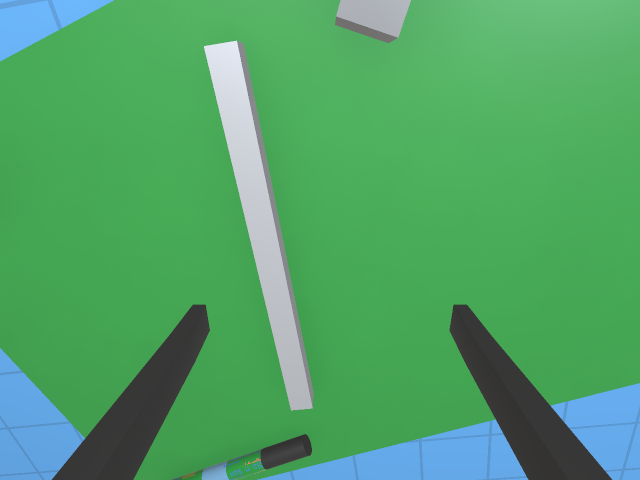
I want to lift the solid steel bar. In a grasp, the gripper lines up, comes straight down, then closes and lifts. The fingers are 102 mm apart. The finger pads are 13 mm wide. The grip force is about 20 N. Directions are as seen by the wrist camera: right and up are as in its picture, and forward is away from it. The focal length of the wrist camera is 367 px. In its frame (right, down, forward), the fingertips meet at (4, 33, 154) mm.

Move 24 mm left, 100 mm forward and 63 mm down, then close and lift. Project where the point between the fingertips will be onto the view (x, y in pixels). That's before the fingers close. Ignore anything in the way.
(290, 379)

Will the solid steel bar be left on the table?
Yes

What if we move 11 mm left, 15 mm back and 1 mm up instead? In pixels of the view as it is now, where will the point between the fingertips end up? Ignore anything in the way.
(301, 322)

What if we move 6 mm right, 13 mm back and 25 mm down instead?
(346, 390)

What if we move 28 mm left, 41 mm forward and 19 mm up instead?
(274, 266)

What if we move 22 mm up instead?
(328, 266)

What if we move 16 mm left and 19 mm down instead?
(291, 363)

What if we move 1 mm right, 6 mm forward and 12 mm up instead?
(331, 288)

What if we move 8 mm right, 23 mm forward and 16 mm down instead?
(344, 340)
